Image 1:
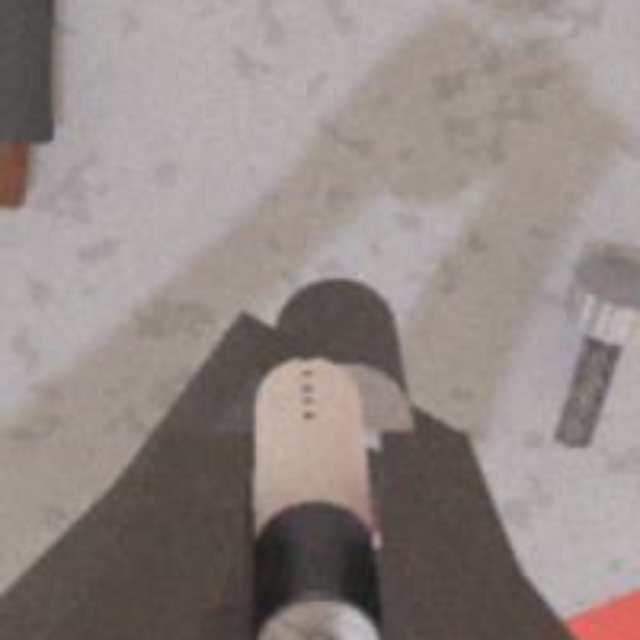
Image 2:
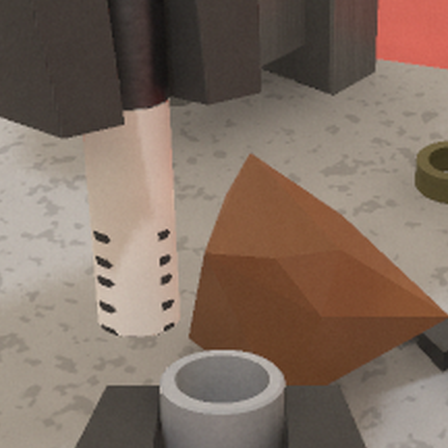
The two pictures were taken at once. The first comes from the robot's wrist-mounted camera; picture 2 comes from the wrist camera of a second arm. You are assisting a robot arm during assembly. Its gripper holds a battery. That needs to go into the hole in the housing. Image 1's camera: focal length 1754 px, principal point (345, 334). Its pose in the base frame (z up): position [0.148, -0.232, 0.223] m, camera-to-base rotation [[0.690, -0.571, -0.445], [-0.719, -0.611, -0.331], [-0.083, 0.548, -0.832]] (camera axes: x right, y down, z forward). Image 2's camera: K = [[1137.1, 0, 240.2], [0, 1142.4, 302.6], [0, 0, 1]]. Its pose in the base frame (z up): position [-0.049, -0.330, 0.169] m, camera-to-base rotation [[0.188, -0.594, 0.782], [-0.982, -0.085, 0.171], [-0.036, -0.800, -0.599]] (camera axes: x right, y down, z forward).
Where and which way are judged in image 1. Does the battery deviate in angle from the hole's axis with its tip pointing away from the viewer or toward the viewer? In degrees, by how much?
2 deg away
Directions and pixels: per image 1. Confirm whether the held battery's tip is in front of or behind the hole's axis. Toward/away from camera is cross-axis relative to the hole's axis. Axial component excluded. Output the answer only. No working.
In front
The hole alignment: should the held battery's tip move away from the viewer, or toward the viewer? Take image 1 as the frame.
Away
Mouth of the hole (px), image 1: (351, 493)
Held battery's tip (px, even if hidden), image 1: (308, 403)
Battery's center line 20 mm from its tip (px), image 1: (312, 501)
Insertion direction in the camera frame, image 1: [-0.05, -0.43, 0.90]
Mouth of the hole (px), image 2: (222, 378)
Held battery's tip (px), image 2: (139, 321)
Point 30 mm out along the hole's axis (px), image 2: (220, 146)
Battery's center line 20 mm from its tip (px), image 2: (129, 173)
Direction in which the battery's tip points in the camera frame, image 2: [0.02, 0.90, 0.43]
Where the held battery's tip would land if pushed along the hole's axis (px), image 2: (140, 346)
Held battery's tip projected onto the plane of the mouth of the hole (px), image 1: (307, 387)
